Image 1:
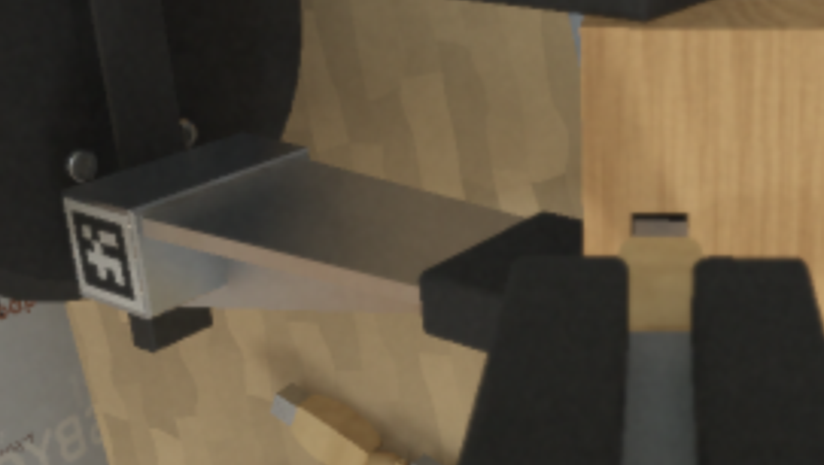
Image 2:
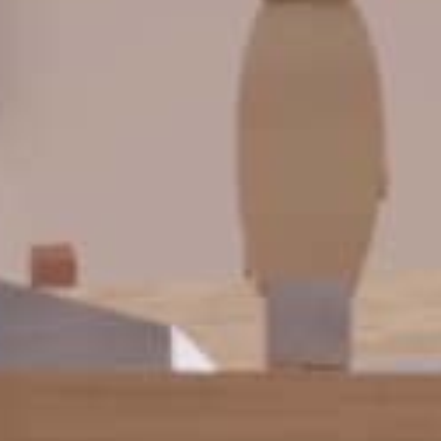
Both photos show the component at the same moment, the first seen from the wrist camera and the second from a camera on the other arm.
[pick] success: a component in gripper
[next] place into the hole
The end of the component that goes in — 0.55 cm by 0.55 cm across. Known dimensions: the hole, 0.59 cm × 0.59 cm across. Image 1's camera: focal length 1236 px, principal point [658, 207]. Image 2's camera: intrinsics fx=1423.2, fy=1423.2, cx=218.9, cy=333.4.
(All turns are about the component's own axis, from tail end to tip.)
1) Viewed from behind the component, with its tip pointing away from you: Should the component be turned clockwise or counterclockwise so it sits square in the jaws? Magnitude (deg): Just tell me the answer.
0°
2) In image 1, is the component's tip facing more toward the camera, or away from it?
Away
